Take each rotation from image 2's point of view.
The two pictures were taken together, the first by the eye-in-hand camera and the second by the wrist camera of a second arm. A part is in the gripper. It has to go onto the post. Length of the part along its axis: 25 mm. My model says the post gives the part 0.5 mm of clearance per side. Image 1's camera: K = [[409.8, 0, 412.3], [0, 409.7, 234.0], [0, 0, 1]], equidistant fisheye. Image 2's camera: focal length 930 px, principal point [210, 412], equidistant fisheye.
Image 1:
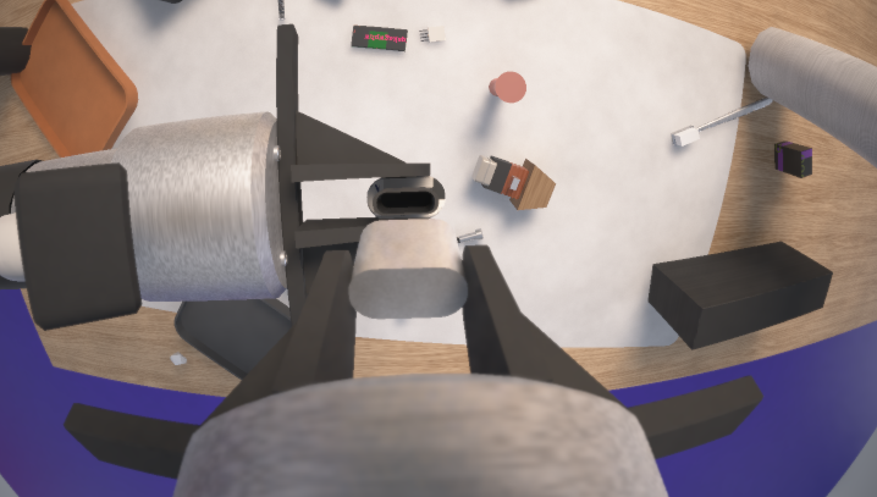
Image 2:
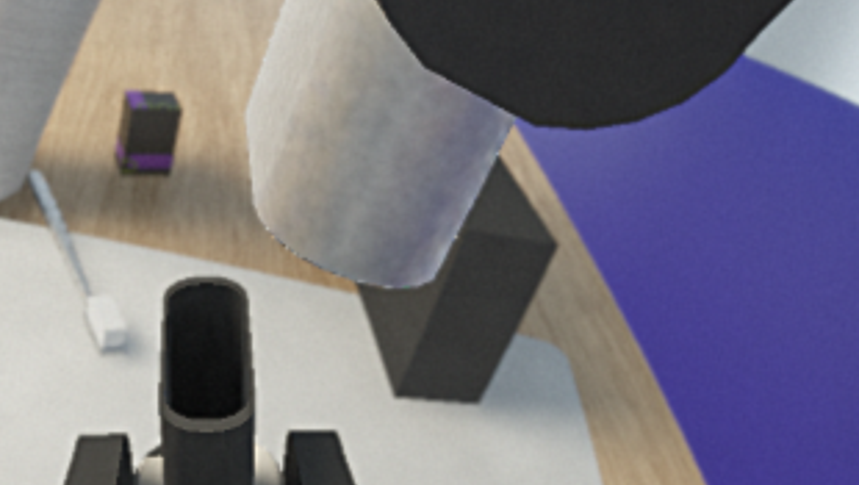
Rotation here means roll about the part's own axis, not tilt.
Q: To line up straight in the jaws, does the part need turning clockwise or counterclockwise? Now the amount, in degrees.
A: 0.1° clockwise
